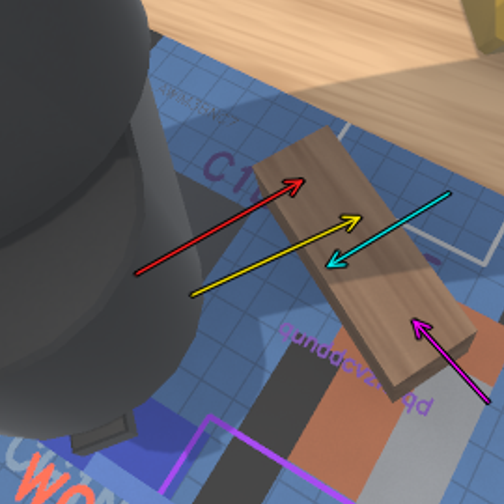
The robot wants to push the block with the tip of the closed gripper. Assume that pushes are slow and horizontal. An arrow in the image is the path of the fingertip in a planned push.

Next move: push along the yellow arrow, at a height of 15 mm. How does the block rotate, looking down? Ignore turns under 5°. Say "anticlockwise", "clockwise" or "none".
clockwise
